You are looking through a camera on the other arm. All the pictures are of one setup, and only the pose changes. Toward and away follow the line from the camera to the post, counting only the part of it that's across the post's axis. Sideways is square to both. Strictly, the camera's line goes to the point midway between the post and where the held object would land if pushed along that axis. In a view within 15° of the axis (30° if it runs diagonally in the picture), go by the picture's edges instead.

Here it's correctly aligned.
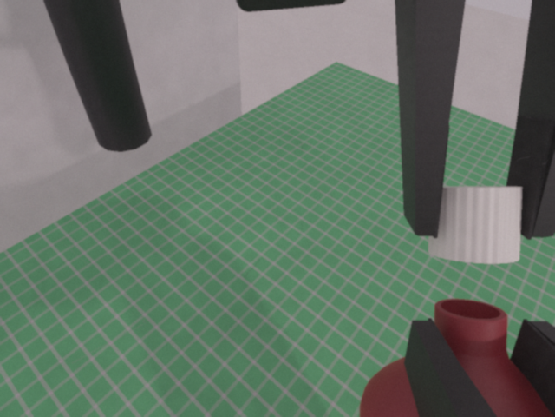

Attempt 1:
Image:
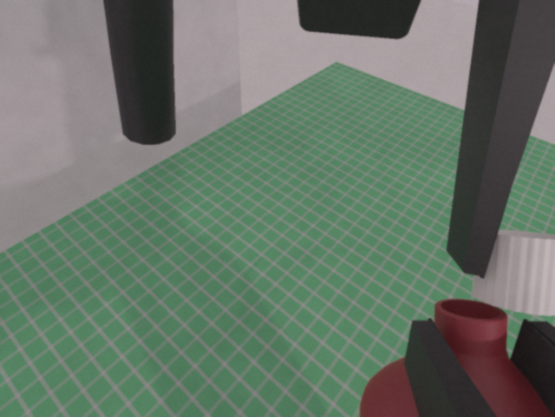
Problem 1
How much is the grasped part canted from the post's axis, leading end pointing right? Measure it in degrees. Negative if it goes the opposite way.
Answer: -3

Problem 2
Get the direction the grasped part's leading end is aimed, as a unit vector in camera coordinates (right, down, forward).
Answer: [-0.05, 1.00, 0.06]

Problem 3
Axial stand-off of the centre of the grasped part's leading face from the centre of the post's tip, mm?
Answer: 2.7 mm
